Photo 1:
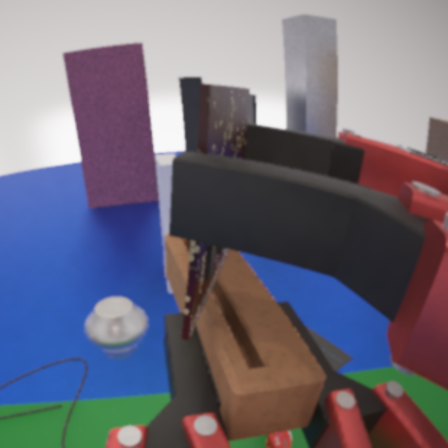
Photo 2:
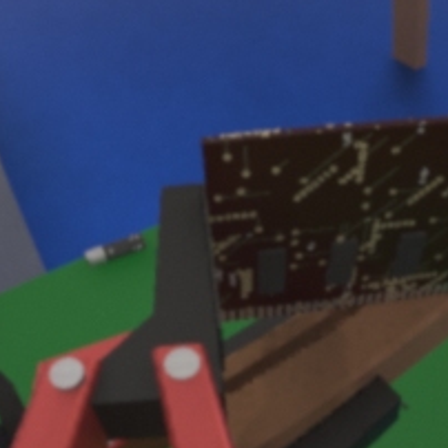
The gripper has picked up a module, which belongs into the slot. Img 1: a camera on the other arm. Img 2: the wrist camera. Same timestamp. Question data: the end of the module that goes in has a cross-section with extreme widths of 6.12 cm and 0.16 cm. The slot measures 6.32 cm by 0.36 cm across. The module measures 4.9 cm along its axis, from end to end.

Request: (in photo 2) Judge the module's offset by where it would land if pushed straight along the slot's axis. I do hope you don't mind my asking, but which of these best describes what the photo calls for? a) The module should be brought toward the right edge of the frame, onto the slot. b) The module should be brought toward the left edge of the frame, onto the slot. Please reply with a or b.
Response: b

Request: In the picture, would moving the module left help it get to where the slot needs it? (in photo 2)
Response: Yes

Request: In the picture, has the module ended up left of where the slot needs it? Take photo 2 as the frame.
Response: No

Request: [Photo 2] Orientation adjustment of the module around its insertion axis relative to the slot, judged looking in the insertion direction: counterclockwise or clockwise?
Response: counterclockwise

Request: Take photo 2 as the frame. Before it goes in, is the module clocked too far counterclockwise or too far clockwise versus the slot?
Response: clockwise

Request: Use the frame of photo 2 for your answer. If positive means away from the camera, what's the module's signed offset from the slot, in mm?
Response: +2 mm

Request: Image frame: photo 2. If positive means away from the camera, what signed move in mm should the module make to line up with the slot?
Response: -2 mm

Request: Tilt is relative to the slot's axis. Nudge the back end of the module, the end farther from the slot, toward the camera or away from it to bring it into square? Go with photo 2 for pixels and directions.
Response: Away from it

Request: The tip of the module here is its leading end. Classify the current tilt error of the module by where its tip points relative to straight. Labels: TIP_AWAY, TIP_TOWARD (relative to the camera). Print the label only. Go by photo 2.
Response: TIP_AWAY

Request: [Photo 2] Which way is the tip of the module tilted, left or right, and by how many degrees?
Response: Left, 3 degrees

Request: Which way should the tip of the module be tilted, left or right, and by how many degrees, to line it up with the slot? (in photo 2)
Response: Right, 3 degrees
